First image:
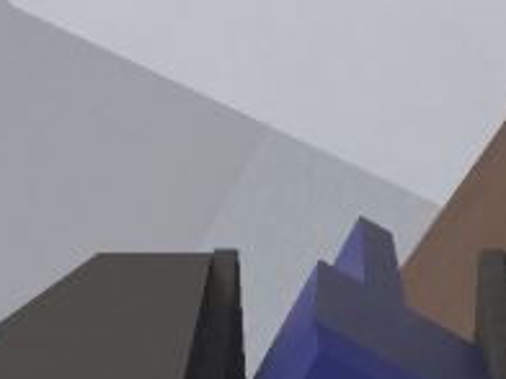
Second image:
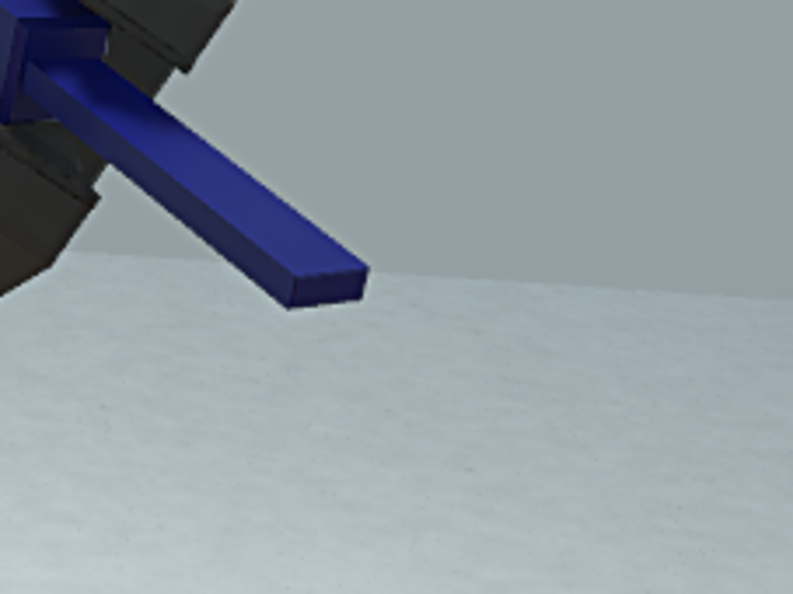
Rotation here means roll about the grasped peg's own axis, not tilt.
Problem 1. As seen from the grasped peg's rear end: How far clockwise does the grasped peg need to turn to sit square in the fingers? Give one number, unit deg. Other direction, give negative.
-29
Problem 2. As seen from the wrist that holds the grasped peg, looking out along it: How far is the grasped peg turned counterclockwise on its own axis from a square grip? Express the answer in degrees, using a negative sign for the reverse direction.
-29
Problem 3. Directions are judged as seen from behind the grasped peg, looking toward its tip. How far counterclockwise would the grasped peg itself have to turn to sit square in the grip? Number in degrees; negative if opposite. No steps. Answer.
29
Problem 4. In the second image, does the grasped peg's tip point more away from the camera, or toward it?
toward
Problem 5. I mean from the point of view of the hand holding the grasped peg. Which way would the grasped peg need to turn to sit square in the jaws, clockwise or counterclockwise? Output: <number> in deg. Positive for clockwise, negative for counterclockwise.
-29
